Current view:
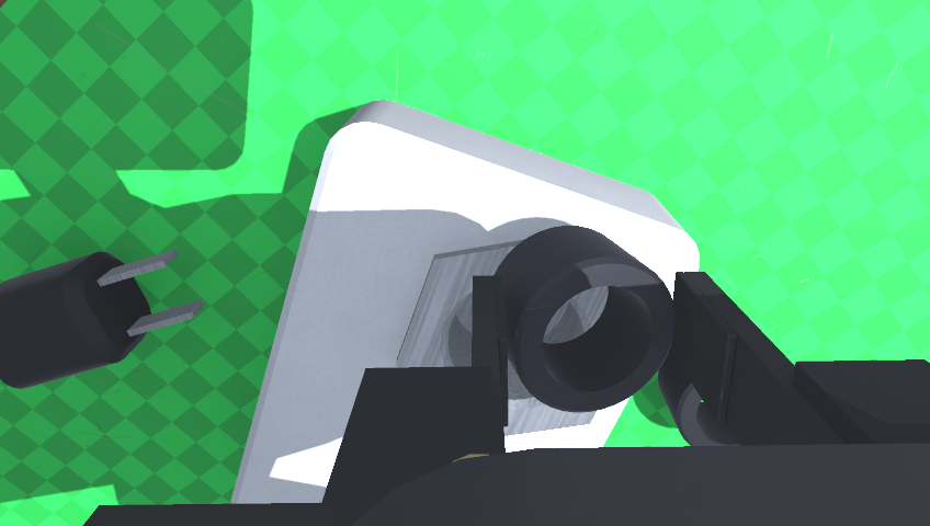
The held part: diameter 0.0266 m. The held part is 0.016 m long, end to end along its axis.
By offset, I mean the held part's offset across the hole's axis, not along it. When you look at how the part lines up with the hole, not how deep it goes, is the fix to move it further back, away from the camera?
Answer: Yes
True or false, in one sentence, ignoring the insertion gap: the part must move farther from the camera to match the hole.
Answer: True, it must move farther from the camera.
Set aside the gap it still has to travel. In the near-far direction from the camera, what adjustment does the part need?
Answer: Move it farther from the camera.
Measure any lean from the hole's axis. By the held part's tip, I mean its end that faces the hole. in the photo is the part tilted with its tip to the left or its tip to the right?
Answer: left
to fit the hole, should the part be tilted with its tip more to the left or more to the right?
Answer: right
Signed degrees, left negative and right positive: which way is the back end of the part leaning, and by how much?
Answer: +14°
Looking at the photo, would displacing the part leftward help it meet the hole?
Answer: Yes
